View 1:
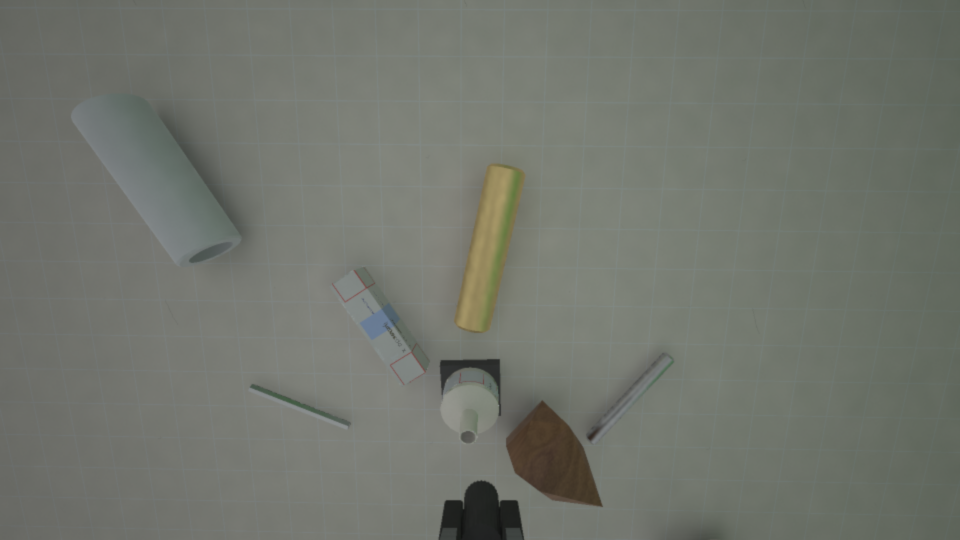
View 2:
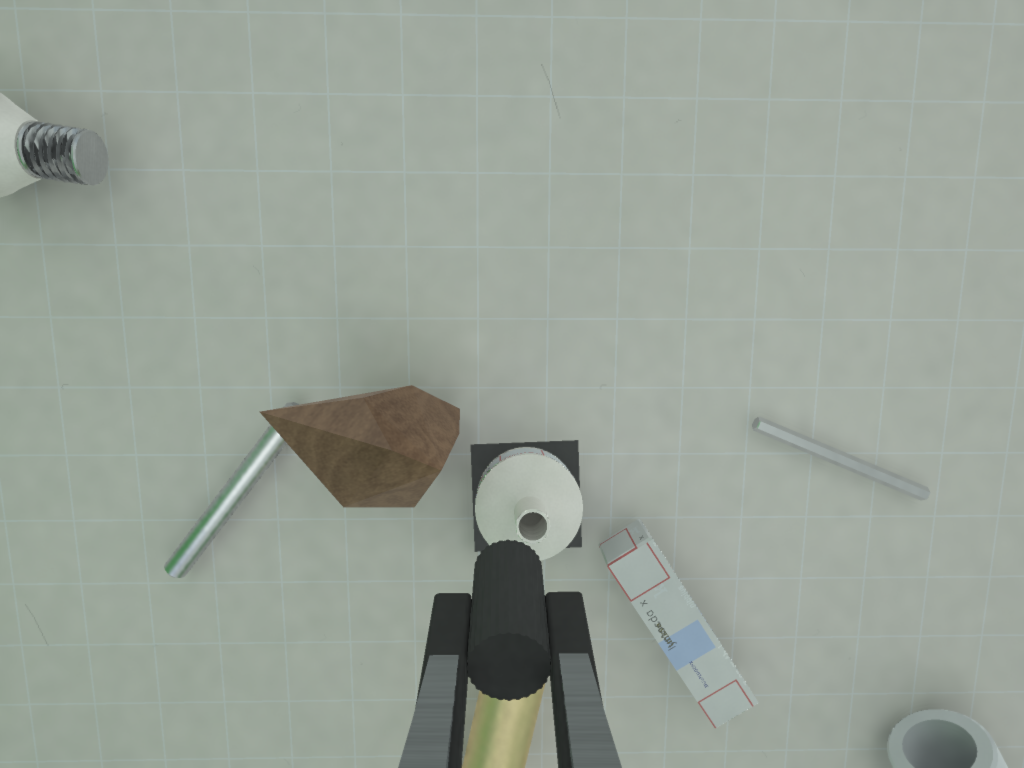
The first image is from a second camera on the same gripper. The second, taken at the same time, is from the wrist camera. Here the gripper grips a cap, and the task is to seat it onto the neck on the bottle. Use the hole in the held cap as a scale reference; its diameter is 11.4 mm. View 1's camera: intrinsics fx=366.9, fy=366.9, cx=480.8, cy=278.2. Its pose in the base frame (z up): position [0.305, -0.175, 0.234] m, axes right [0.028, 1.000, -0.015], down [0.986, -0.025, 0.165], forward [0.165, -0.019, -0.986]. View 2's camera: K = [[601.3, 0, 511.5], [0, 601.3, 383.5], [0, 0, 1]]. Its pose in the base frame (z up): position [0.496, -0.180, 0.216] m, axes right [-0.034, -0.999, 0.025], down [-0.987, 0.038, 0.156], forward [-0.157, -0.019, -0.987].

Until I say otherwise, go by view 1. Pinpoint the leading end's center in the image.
(481, 497)
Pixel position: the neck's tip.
(468, 437)
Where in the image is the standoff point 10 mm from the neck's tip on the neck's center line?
(467, 450)
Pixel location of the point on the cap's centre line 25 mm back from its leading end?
(481, 535)
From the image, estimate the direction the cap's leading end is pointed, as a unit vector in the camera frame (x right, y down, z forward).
[0.00, 0.00, 1.00]
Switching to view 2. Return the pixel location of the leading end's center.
(508, 569)
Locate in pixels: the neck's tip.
(532, 526)
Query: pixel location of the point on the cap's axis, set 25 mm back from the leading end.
(508, 647)
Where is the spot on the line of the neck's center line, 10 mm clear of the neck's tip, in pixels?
(534, 535)
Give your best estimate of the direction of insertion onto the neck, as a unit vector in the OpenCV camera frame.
[-0.02, -0.02, 1.00]
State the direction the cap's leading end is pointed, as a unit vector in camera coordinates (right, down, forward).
[-0.01, -0.32, 0.95]
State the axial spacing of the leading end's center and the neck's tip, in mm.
38.7 mm
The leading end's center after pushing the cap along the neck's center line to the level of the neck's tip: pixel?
(506, 526)
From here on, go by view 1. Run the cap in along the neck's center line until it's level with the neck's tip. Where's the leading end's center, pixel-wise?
(482, 437)
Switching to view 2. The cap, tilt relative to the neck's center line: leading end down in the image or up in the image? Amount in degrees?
up, 17 degrees
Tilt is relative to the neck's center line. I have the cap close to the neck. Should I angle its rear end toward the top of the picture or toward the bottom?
Top
